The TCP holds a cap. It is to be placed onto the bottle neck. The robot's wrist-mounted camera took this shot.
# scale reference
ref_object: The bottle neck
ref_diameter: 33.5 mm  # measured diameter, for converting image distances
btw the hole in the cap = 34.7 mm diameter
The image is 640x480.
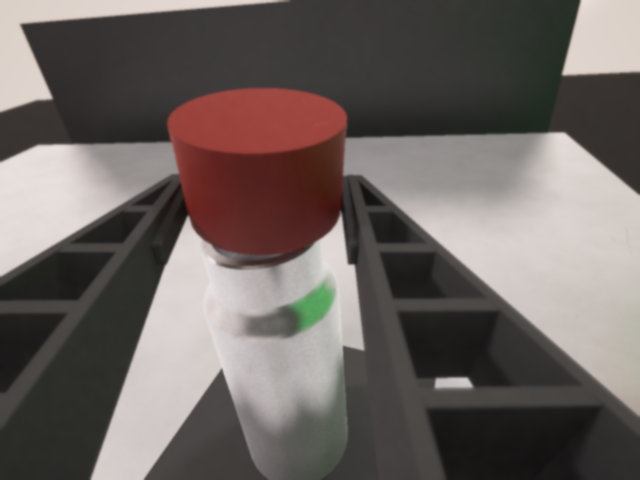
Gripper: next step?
Swing the cap's rear end 4 degrees to the left and 6 degrees away from the viewer, pivoting on its leading end. Move the cap 2.7 mm to the left and 5.5 mm away from the viewer. Then slide it straight on.
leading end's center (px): (266, 208)
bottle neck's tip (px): (260, 231)
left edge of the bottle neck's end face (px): (202, 241)
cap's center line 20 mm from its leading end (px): (260, 132)
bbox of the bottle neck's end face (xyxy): [202, 204, 317, 265]
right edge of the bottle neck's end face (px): (316, 221)
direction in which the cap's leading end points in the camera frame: [-0.02, 0.79, 0.62]
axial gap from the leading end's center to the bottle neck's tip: 9.7 mm
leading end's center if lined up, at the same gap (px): (254, 200)
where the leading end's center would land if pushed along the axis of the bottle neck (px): (272, 239)
